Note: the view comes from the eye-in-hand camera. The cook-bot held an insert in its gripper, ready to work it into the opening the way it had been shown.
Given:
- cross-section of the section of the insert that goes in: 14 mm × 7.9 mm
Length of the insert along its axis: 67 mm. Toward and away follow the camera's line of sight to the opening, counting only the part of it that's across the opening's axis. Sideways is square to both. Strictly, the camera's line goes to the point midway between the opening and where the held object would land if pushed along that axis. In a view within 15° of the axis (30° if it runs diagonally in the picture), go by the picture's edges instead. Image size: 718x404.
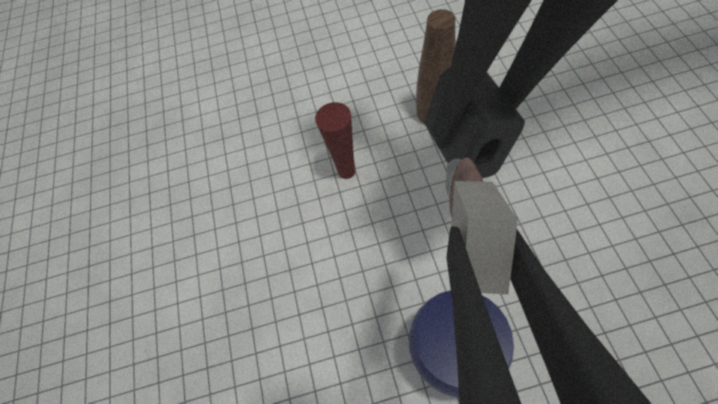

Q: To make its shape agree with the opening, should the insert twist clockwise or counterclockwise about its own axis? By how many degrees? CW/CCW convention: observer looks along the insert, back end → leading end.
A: Clockwise, 4 deg
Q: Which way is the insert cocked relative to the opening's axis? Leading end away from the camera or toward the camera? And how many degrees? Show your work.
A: If it were straight, the insert would be seen about 60° from end-on
It's seen about 18° from end-on
Its back end leans 60 - 18 = 42° toward the camera, so its leading end points away from the camera
=> Away, 42 deg
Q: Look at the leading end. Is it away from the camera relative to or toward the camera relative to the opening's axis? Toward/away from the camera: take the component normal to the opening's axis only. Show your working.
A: Leading end at (456, 176), opening at (488, 152)
Gap along the axis ≈ 8.9 mm
Pushed straight in, it lands at (446, 159)
Its miss has a component of 16.5 px toward the camera
Scale that way ≈ 1.35 px/mm
Offset = 16.5 / 1.35 = 12.2 mm
=> Toward
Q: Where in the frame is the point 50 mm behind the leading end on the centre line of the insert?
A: (477, 228)
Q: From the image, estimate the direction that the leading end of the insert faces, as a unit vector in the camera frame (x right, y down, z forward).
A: [0.10, -0.33, 0.94]
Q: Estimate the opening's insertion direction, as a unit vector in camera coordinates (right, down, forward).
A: [-0.31, -0.77, 0.55]
